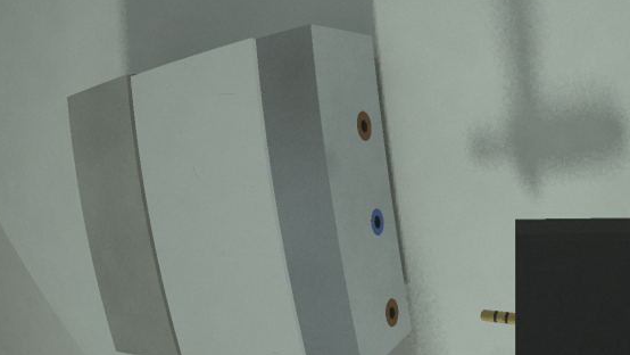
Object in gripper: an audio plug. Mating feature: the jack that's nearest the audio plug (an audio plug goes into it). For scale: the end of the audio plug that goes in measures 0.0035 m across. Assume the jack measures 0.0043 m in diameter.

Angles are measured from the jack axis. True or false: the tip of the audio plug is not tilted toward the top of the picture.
False

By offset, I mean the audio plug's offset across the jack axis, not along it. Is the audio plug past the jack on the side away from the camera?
No

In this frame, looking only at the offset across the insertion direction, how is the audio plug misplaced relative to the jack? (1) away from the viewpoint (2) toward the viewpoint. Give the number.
2

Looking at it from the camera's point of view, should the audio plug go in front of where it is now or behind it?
behind

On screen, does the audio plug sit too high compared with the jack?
No

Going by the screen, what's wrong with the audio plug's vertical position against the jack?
It's low

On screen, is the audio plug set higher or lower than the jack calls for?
lower
